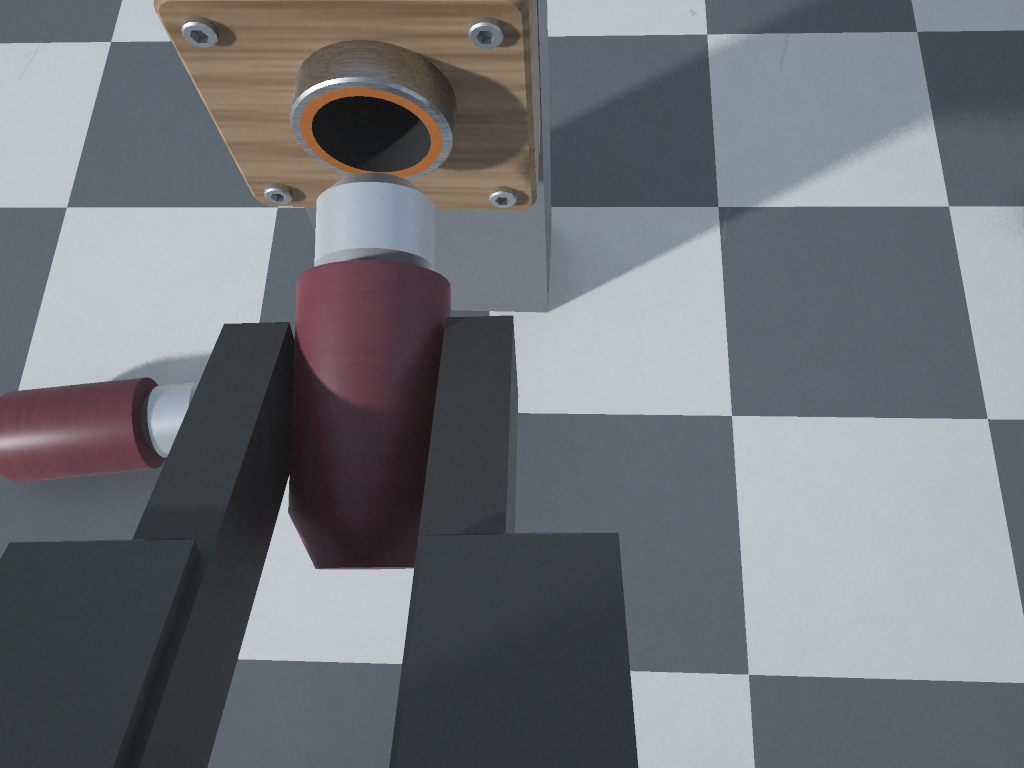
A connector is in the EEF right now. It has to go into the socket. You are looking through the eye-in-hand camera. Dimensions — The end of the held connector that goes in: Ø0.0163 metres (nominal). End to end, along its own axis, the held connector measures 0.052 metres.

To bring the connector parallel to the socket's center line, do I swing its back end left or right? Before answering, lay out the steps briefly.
Tip at (376, 190)
50 mm back along its center line: (369, 554)
If it were straight, that would be at (329, 543)
The difference has a component of 43.5 px right
At about 8.21 px/mm, that's 43.5 / 8.21 = 5.3 mm
Its back end leans asin(5.3 / 50) = 6° that way, so its tip points left
Final answer: Left
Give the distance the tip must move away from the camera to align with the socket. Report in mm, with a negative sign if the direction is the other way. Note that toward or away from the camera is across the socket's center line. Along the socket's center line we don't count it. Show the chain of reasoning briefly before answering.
Tip at (376, 190), socket at (371, 136)
Gap along the axis ≈ 7.7 mm
Pushed straight in, it lands at (382, 145)
Its miss has a component of 7.5 px farther from the camera
Scale that way ≈ 4.36 px/mm
Offset = 7.5 / 4.36 = 1.7 mm
Final answer: -1.7
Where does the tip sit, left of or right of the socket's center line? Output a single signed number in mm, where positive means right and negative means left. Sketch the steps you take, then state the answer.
Tip at (376, 190), socket at (371, 136)
Gap along the axis ≈ 7.7 mm
Pushed straight in, it lands at (382, 145)
Its miss has a component of 12.0 px right
Scale that way ≈ 7.16 px/mm
Offset = 12.0 / 7.16 = 1.7 mm
Final answer: +1.7
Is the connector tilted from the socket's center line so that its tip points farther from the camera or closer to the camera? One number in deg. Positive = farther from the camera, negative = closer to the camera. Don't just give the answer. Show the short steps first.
If it were straight, the connector would be seen about 56° from end-on
It's seen about 66° from end-on
Its back end leans 66 - 56 = 10° farther from the camera, so its tip points closer to the camera
Final answer: -10
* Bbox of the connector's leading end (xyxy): [335, 172, 417, 206]
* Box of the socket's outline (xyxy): [312, 96, 430, 172]
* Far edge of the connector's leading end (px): (373, 206)
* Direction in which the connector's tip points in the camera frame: [-0.01, -0.98, 0.21]
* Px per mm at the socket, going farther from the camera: 4.4
